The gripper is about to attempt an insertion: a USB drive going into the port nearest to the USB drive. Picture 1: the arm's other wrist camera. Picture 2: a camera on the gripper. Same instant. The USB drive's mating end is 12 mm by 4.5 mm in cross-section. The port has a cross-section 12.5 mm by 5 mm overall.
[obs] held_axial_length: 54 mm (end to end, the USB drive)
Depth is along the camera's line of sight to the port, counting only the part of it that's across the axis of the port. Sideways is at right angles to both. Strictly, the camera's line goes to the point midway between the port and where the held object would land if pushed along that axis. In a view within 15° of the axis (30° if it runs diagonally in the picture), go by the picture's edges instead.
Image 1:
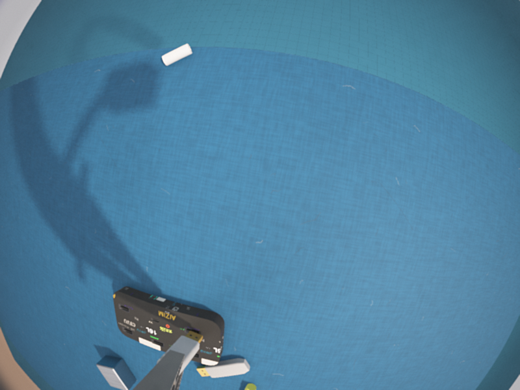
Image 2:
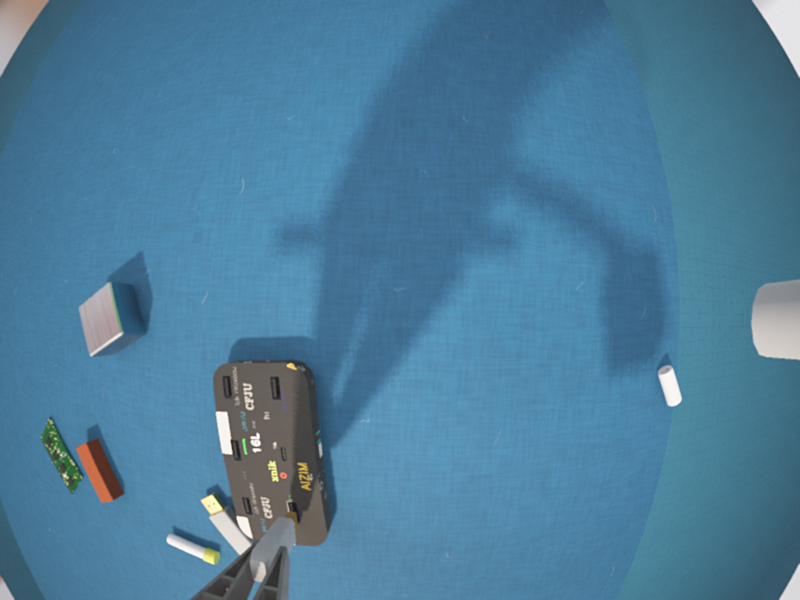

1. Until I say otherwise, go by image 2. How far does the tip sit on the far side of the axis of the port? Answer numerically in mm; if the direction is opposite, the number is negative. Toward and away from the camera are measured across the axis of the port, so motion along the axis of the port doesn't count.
4.5
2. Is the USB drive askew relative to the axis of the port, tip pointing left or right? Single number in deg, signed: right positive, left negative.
2.8
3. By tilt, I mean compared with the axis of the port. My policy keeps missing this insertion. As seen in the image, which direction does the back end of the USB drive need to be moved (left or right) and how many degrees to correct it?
Right, 2.8 degrees
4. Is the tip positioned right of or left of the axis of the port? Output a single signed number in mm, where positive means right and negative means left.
2.5
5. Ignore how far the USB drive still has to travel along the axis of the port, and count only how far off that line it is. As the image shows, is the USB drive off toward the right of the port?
Yes
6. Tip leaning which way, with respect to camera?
Away from the camera.
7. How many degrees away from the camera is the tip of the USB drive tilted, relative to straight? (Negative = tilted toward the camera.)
5.2°
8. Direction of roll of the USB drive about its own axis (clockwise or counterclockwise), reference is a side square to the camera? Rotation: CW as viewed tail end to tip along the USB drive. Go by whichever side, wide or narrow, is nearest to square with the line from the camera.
Counterclockwise
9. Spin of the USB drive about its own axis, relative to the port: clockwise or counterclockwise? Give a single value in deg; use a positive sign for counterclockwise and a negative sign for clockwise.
-4.4
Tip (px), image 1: (196, 334)
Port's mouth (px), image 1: (191, 331)
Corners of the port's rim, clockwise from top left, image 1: (185, 327), (198, 331), (198, 335), (185, 331)
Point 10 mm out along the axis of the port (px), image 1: (187, 338)
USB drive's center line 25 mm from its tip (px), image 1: (182, 351)
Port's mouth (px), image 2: (293, 511)
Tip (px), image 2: (293, 520)
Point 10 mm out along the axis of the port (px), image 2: (288, 520)
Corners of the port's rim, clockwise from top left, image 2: (287, 501), (295, 502), (299, 520), (291, 519)
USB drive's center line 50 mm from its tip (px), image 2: (261, 567)
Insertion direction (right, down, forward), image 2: [0.00, 0.06, 1.00]
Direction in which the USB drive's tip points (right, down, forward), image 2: [0.00, 0.16, 0.99]
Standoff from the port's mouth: 2.5 mm
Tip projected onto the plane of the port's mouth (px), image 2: (294, 518)
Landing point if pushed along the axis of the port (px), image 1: (197, 333)
